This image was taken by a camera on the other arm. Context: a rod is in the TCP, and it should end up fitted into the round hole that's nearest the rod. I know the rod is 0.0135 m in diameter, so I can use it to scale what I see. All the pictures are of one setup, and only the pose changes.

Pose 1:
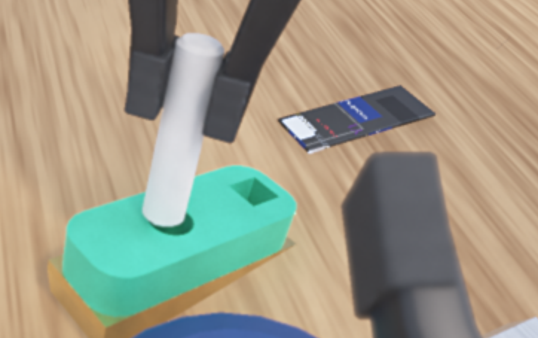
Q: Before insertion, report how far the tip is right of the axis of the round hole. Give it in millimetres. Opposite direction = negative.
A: -3.0
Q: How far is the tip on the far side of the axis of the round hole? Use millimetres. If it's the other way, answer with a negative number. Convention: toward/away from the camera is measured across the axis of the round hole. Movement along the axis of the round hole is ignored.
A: -0.6
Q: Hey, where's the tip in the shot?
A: [162, 216]
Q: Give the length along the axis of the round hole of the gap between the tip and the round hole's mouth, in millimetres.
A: 1.1

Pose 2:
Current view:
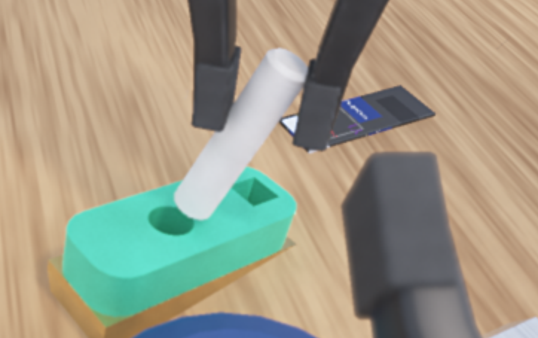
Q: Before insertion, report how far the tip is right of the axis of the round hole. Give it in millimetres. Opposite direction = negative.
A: 5.2
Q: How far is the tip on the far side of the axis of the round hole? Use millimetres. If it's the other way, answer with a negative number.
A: 4.0
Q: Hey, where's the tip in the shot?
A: [190, 206]
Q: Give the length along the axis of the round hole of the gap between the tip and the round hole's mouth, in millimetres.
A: 4.4

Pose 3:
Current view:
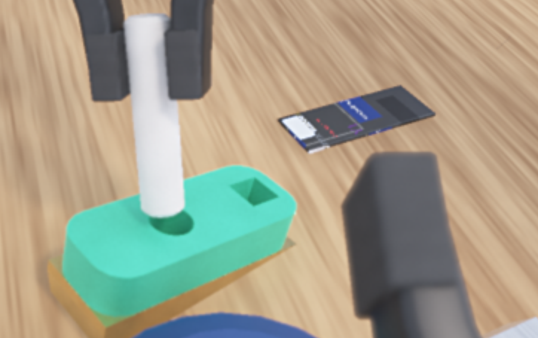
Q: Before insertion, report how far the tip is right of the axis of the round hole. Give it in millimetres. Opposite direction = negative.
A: -3.2
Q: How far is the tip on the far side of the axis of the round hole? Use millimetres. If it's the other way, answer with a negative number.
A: -2.8
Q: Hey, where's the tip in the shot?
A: [163, 210]
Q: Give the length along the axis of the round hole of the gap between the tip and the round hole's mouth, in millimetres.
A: 5.3
